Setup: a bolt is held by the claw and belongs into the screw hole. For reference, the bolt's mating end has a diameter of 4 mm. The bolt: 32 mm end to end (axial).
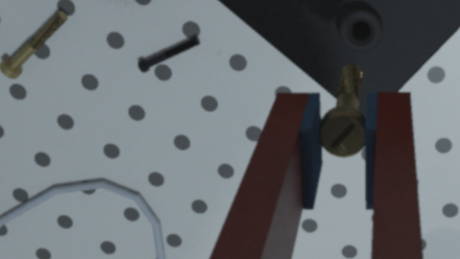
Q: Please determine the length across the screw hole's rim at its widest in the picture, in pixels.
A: 21 px
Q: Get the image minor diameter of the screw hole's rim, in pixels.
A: 20 px
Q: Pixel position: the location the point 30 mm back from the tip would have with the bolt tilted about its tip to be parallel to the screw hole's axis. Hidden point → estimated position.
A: (343, 136)
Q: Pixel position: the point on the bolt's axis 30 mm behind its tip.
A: (343, 131)
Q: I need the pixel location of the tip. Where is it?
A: (351, 73)
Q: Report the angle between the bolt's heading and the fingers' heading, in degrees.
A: 0°
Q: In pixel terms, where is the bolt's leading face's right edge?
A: (362, 74)
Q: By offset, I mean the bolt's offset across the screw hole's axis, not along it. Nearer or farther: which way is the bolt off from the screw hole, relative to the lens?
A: Farther
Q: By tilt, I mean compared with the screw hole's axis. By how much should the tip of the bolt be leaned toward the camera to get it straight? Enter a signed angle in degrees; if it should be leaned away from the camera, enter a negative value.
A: 2°
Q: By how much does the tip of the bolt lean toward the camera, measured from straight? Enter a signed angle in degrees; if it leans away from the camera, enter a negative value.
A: -2°
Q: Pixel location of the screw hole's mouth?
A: (360, 31)
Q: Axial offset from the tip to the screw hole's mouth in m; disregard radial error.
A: 0.019 m
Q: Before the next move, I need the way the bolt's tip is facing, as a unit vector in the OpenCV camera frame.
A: [0.04, -0.43, 0.90]
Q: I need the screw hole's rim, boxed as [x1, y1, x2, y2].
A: [350, 21, 370, 41]
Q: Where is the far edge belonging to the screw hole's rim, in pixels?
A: (359, 41)
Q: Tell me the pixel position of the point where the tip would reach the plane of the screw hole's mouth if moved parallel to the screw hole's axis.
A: (355, 44)
